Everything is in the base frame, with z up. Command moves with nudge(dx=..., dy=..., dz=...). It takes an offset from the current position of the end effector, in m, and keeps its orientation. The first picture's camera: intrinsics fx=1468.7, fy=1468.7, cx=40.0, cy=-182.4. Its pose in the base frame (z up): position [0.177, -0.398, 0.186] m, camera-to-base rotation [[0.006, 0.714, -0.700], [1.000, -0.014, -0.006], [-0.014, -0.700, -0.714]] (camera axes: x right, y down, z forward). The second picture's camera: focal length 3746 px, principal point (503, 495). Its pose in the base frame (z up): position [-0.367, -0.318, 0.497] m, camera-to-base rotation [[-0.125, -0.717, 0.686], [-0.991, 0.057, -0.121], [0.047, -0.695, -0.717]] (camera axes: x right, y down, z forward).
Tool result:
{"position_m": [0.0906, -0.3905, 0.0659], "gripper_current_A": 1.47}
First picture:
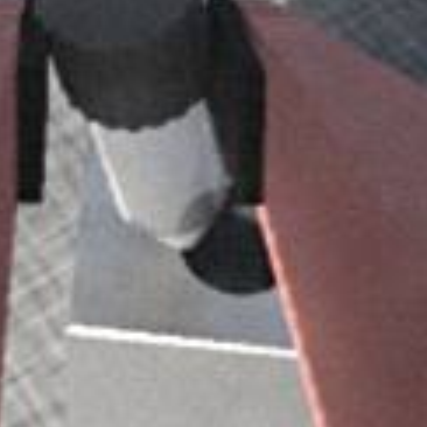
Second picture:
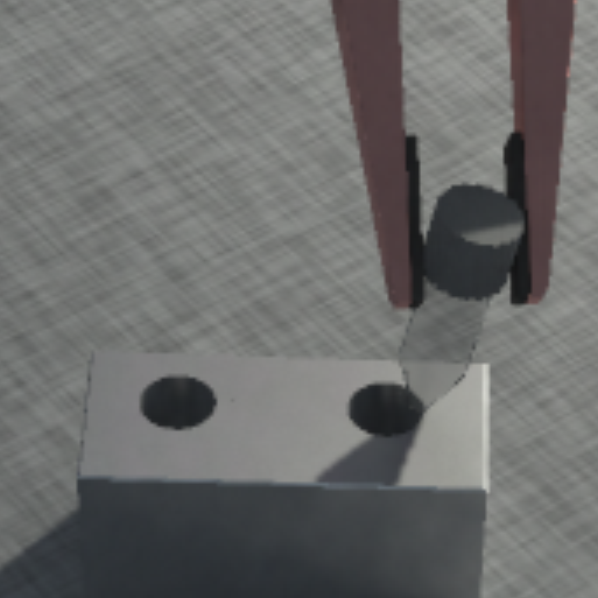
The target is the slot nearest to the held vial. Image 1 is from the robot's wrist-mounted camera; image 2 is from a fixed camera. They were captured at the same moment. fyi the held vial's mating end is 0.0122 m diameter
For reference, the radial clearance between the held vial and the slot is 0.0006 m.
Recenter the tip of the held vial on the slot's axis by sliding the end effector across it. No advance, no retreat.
nudge(dx=0.0001, dy=0.0059, dz=0.0000)
